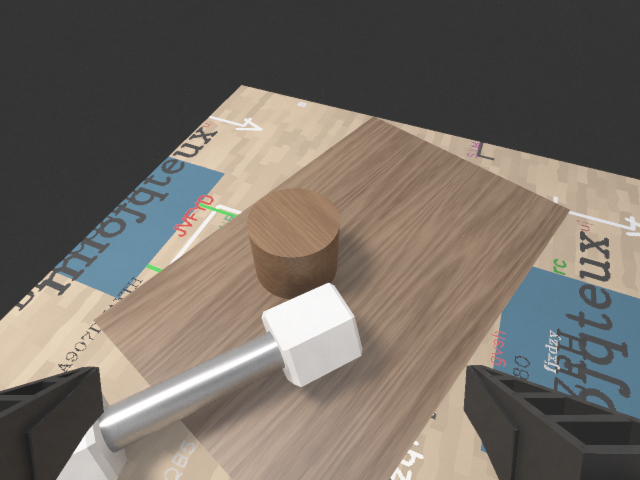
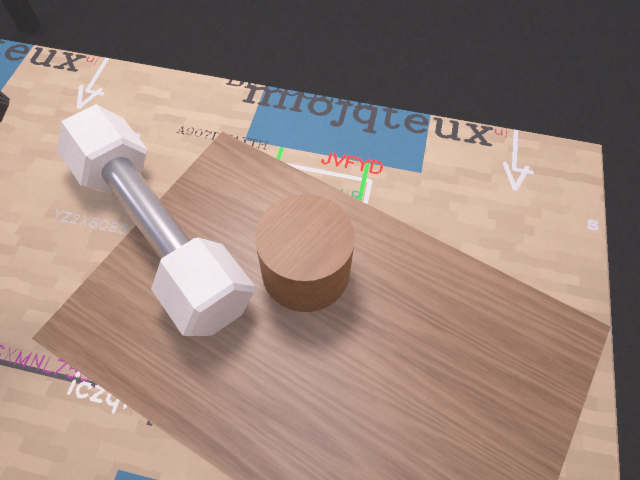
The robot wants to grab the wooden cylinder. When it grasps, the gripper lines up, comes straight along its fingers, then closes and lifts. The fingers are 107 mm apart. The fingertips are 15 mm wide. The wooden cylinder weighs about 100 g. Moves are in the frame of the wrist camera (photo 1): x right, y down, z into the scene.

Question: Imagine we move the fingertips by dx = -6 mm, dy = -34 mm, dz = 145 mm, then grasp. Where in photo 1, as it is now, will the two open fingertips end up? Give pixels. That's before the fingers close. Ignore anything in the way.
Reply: [211, 255] and [376, 254]

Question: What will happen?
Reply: It slips out as the fingers close.

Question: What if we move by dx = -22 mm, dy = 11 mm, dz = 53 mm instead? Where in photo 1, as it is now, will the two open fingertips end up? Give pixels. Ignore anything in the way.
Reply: [117, 368] and [369, 367]

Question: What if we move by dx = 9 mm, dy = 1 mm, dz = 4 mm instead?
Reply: [137, 389] and [489, 387]

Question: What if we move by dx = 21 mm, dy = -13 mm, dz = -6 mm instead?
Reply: [164, 350] and [544, 348]
